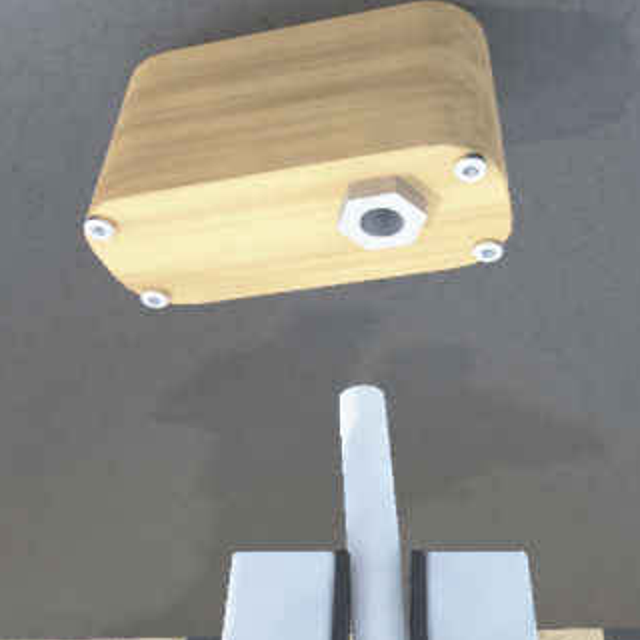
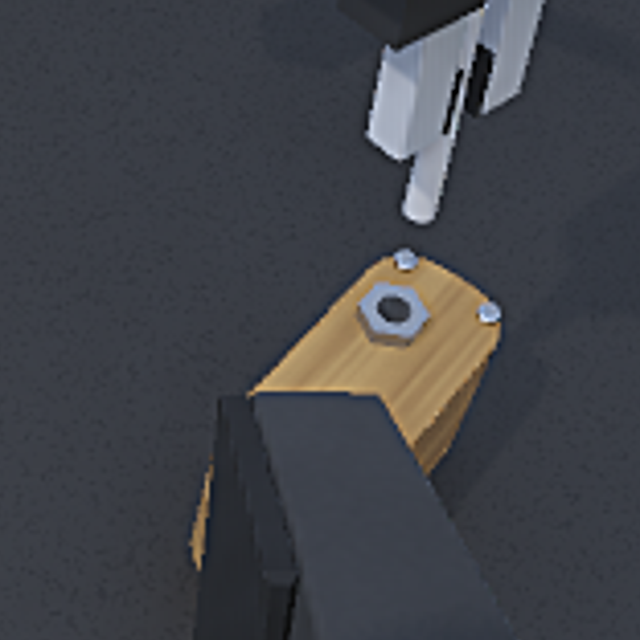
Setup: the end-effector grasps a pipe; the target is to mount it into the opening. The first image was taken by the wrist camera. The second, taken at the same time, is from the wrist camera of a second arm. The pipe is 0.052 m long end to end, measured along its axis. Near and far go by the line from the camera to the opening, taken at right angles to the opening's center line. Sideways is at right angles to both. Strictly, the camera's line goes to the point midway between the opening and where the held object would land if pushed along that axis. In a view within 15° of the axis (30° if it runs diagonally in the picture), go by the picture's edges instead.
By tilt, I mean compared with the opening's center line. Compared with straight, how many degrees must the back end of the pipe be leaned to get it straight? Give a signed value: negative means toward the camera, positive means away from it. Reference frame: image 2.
-8°
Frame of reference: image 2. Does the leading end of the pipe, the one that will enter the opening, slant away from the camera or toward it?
toward
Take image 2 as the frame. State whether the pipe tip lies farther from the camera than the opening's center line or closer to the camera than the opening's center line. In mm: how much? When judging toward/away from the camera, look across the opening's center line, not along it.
Closer, 2.5 mm
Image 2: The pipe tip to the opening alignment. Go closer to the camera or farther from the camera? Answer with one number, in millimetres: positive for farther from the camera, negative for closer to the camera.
2.5
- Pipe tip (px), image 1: (361, 398)
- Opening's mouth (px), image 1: (381, 222)
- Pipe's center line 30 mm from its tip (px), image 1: (378, 615)
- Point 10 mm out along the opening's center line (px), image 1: (381, 269)
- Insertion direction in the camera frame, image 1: [0.00, -0.76, 0.65]
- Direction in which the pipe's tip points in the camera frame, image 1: [-0.08, -0.68, 0.73]
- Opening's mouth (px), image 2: (394, 309)
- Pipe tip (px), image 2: (419, 211)
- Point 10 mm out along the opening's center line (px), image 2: (404, 280)
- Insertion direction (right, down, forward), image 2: [0.00, 0.67, 0.74]
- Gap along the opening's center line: 33.3 mm
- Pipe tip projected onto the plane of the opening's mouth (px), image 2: (384, 315)
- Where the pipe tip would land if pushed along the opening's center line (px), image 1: (364, 222)
